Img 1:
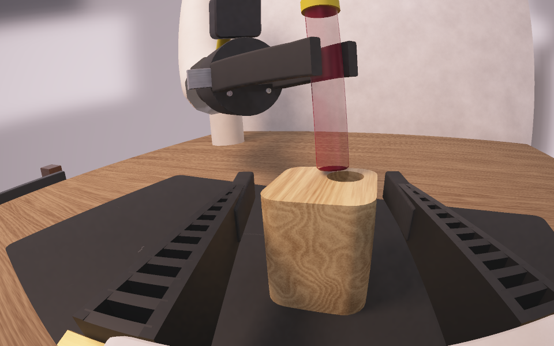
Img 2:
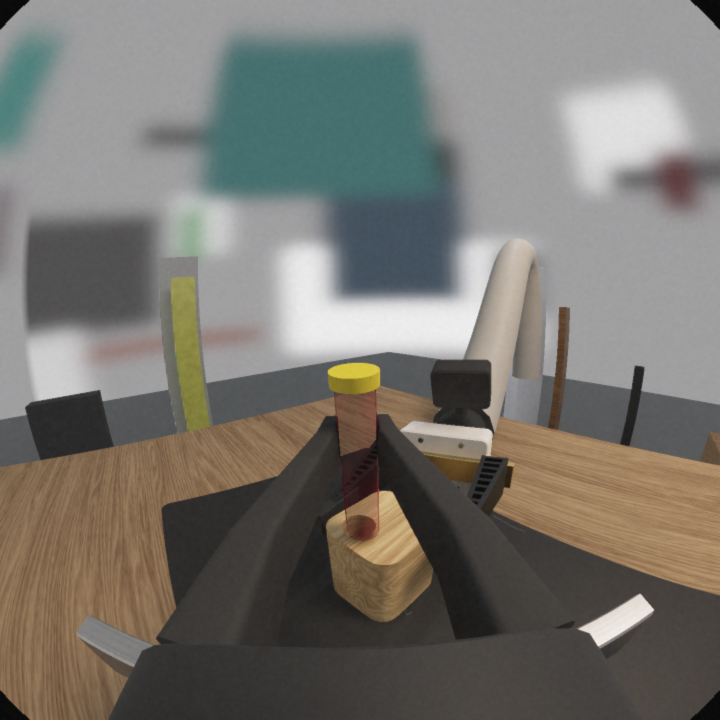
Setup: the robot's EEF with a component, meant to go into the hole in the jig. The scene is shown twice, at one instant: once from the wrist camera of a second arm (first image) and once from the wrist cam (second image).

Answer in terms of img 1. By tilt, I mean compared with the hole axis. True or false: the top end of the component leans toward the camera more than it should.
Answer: False
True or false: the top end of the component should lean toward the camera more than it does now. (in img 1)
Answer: True
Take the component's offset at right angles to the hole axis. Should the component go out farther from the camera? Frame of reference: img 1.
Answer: No
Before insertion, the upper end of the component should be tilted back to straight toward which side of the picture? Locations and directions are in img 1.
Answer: Right
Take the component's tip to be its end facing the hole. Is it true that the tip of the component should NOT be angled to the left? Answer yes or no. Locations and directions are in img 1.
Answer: no
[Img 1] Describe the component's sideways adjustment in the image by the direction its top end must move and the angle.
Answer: Right, 2.2°
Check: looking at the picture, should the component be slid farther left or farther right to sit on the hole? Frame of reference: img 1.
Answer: Farther right
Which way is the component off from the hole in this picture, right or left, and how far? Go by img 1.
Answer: Left, 6.3 mm
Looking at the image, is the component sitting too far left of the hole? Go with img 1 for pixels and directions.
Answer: Yes
